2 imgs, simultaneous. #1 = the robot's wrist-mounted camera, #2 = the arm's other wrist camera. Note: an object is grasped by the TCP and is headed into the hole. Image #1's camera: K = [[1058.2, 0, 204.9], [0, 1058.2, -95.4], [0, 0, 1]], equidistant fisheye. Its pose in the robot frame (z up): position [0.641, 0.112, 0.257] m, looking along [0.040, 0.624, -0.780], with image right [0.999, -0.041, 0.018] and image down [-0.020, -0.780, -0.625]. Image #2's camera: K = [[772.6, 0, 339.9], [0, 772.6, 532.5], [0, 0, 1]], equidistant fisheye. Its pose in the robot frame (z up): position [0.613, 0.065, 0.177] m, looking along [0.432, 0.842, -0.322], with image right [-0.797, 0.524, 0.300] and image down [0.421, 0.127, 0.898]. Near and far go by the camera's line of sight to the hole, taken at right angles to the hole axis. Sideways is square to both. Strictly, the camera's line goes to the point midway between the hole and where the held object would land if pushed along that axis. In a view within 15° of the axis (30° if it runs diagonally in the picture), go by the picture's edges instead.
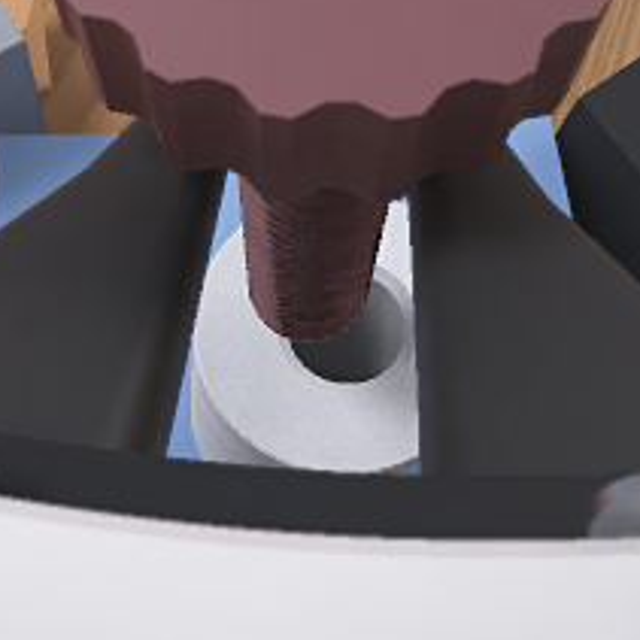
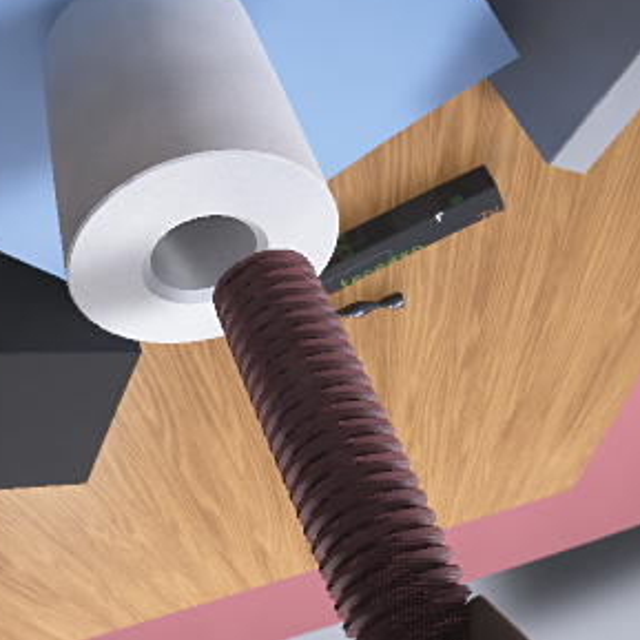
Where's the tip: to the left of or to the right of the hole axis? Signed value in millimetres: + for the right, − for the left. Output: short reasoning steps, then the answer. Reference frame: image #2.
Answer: Tip at [262, 285], hole at [206, 261]
Gap along the axis ≈ 9.9 mm
Pushed straight in, it lands at [249, 247]
Its miss has a component of 46.1 px to the right
Scale that way ≈ 5.32 px/mm
Offset = 46.1 / 5.32 = 8.7 mm
Answer: +8.7
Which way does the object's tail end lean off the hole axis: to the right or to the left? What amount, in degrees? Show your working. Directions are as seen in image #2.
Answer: Tip at [262, 285]
50 mm back along its center line: [367, 521]
If it were straight, that would be at [346, 533]
The difference has a component of 23.6 px to the right
At about 6.56 px/mm, that's 23.6 / 6.56 = 3.6 mm
Its tail end leans asin(3.6 / 50) = 4° that way, so its tip points to the left
Answer: 4 degrees right
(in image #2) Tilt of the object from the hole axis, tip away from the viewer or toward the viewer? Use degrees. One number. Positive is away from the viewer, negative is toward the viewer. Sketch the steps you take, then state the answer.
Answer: Tip at [262, 285]
50 mm back along its center line: [367, 521]
If it were straight, that would be at [346, 533]
The difference has a component of 4.1 px toward the viewer
At about 2.14 px/mm, that's 4.1 / 2.14 = 1.9 mm
Its tail end leans asin(1.9 / 50) = 2° that way, so its tip points away from the viewer
Answer: +2
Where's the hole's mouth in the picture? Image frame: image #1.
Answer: [348, 324]
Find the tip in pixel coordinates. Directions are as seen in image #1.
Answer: [308, 287]
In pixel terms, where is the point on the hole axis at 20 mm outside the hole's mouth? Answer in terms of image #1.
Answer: [366, 289]
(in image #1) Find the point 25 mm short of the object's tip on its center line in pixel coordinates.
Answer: [312, 235]
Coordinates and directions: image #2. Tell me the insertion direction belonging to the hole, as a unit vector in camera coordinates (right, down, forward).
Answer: [-0.30, -0.90, 0.32]
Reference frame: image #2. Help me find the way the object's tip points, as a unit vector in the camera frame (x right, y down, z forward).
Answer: [-0.36, -0.86, 0.36]
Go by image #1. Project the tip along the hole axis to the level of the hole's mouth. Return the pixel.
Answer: [302, 305]
